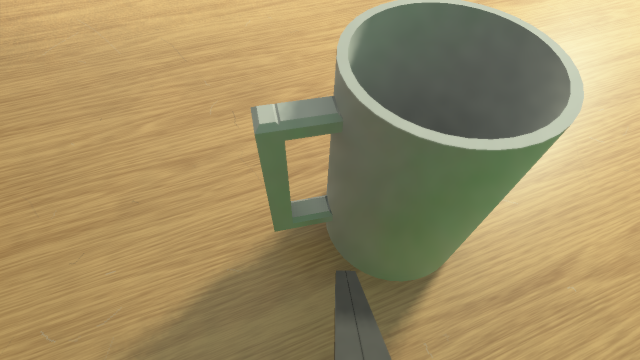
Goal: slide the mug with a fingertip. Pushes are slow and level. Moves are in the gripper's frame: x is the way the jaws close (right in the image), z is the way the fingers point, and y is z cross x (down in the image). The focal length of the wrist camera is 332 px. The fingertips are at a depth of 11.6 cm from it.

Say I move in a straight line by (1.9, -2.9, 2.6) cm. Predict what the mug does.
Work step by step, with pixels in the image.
The push goes from (344, 277) to (390, 186).
In the image, it goes mostly up.
The center of mass is at (396, 171). Projected to the push's height, it's at (398, 165).
The push's line passes through the center of mass.
Pushing up, through the center of mass, slides it with almost no turn.
Answer: It slides along with almost no turn.

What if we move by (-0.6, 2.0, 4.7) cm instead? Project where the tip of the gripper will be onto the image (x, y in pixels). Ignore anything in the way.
(323, 276)

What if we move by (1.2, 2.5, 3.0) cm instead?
(363, 304)

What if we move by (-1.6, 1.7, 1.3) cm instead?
(300, 302)

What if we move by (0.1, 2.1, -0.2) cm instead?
(345, 337)
